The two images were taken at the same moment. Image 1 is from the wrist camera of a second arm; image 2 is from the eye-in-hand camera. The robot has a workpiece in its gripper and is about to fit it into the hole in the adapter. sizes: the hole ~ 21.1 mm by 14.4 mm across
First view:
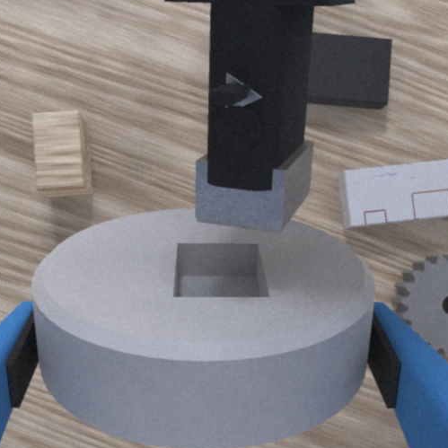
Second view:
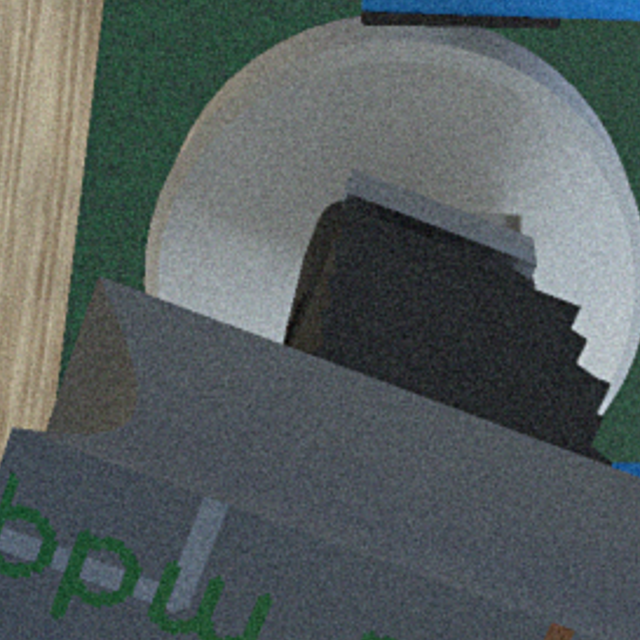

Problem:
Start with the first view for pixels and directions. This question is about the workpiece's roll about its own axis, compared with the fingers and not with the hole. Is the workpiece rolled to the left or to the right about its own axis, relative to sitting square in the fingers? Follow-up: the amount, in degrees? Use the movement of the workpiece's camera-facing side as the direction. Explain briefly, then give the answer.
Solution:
Across its tip, its midline runs from (218, 203) to (294, 213)
Square in the fingers, that would run from (216, 208) to (295, 209)
So it's rolled about 20° to the left
So: left, 20°
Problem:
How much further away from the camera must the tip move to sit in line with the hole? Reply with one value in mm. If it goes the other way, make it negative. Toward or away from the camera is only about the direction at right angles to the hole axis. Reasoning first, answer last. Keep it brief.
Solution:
The first view: tip at (255, 208), hole at (219, 267)
The second view: tip at (419, 256), hole at (423, 274)
Let g be the gap along the axis, d the offset away from the first view's camera, and s the offset to the right in the first view
s ≈ 5.6 mm
In the first view it looks 9.5 mm out along the axis: 0.91 g + 0.41 d - 0.01 s = 9.5
In the second view it looks -0.4 mm across the axis (right is positive): -1.0 d + 0.08 s = -0.4
Solving: g = 10.1 mm, d = 0.8 mm
So: -0.8
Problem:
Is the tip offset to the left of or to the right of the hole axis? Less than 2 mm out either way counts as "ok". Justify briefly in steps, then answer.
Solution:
Tip at (255, 208), hole at (219, 267)
Gap along the axis ≈ 10.1 mm
Pushed straight in, it lands at (253, 266)
Its miss has a component of 34.2 px to the right
Scale that way ≈ 6.1 px/mm
Offset = 34.2 / 6.1 = 5.6 mm
So: right
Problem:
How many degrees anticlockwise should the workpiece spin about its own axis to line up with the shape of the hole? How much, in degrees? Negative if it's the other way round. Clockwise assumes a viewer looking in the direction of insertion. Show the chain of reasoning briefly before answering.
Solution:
Across its tip, its midline runs from (218, 203) to (294, 213)
Matched to the hole, that would run from (216, 208) to (295, 209)
So it's rolled about 20° clockwise
So: 20
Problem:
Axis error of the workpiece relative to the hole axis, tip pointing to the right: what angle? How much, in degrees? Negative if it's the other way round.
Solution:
-1
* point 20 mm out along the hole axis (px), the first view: (221, 148)
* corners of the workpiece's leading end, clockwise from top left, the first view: (198, 221), (235, 188), (307, 196), (280, 233)
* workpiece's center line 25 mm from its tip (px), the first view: (264, 44)
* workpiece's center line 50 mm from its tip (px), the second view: (408, 468)
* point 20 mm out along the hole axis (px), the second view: (423, 343)
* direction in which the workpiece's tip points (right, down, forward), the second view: [0.04, -0.36, 0.93]
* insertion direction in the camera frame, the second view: [0.03, -0.38, 0.93]
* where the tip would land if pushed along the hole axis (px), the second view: (420, 225)
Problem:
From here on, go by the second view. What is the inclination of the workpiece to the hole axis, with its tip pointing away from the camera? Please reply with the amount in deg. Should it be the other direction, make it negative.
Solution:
1
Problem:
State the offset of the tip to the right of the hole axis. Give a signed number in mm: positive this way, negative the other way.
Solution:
-0.4
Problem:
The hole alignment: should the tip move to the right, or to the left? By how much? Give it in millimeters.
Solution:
right, 0.4 mm
